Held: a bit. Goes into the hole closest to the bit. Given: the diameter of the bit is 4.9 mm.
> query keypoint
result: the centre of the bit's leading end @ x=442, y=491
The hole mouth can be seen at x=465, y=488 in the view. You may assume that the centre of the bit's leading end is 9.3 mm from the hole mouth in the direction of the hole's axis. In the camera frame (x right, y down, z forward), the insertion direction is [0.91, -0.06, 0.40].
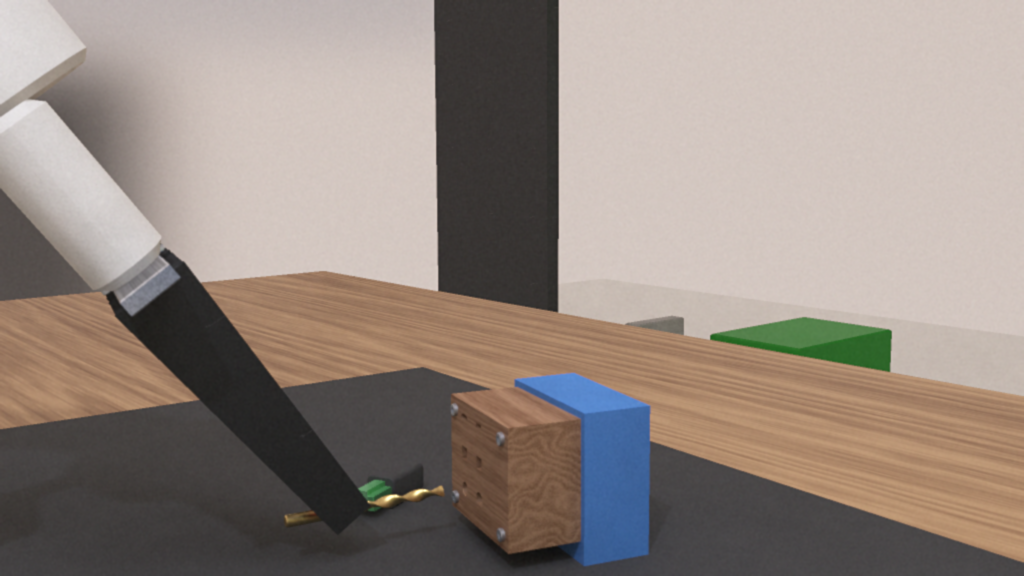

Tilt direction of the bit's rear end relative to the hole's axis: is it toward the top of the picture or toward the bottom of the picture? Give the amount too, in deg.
Down, 2.5°
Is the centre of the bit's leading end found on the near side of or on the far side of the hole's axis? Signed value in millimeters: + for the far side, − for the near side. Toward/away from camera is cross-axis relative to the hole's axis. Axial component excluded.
+1
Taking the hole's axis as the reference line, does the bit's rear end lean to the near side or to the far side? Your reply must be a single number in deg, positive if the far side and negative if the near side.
-1.7
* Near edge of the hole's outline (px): x=467, y=488
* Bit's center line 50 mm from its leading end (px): x=322, y=514
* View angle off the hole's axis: 70.0°
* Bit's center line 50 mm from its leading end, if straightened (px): x=321, y=508
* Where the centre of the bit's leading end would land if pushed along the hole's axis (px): x=464, y=488
